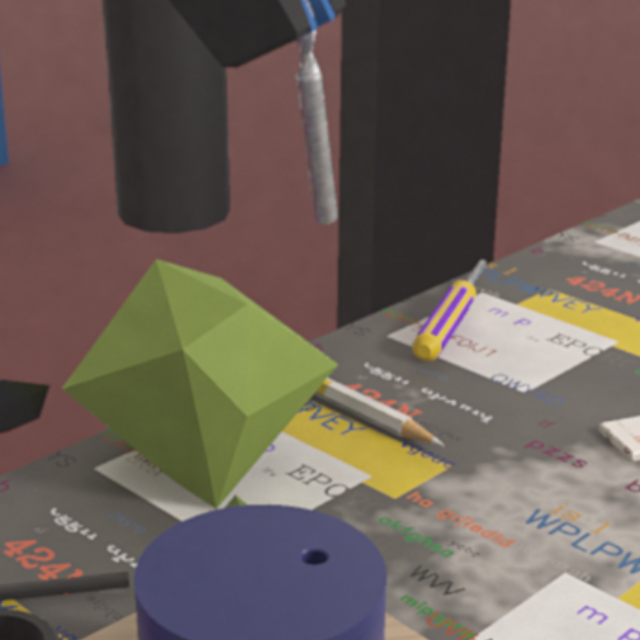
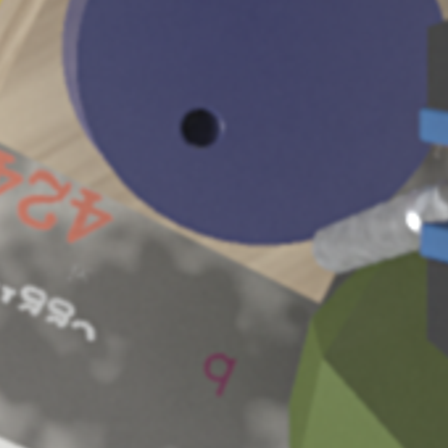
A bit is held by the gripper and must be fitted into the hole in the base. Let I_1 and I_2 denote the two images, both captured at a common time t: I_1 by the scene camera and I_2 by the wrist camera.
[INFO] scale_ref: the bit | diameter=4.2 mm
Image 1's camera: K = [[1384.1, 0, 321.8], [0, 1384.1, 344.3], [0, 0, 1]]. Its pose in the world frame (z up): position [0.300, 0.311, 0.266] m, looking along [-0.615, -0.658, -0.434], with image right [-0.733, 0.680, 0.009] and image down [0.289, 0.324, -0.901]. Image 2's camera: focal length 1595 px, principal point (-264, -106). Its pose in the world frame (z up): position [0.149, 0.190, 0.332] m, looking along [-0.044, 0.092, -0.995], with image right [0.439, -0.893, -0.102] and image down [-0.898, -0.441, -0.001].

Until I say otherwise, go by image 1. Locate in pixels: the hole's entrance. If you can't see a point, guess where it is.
(314, 556)
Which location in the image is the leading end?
(325, 218)
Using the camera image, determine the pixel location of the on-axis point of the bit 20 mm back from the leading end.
(314, 125)
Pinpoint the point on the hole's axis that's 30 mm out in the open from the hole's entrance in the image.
(315, 428)
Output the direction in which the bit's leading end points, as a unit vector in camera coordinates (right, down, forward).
[0.10, 0.74, 0.67]
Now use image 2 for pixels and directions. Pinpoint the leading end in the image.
(333, 249)
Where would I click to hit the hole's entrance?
(201, 128)
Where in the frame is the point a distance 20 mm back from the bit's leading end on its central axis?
(396, 227)
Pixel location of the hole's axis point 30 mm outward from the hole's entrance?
(248, 164)
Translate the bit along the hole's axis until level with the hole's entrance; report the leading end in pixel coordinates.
(191, 133)
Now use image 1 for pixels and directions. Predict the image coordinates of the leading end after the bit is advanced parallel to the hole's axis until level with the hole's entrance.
(322, 555)
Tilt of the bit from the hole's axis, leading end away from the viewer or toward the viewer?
away
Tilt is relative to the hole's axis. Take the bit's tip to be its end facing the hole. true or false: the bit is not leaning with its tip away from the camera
false
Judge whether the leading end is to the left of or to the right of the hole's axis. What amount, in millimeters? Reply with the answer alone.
1.6 mm right
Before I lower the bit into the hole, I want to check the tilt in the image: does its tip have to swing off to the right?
No
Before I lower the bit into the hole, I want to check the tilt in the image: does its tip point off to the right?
Yes
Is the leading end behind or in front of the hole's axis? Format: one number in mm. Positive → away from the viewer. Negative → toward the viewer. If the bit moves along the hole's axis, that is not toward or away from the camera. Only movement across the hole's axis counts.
0.3
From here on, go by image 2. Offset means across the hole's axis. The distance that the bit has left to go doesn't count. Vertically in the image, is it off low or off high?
Low
